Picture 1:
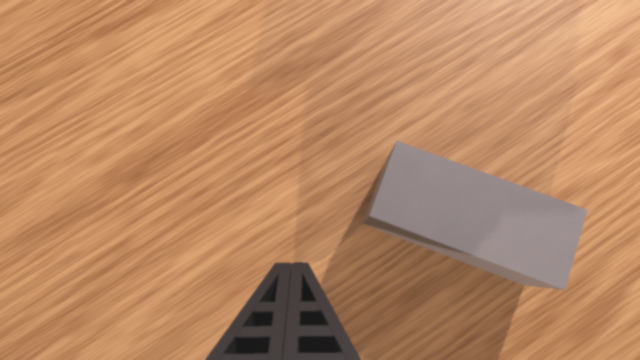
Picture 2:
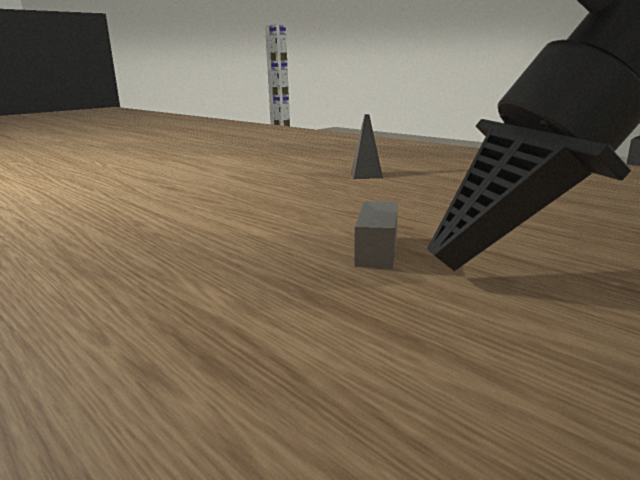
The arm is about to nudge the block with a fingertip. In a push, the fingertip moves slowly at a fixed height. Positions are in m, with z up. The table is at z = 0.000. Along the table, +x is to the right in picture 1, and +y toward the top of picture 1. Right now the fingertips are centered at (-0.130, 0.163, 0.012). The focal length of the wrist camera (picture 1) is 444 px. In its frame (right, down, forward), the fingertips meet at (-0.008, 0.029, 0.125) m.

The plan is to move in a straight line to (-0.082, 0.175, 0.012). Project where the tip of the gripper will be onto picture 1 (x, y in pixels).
(462, 239)

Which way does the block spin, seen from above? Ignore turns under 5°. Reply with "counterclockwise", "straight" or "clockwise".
straight

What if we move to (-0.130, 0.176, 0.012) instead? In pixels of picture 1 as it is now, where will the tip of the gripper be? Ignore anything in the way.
(293, 235)

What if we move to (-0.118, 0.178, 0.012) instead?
(334, 228)
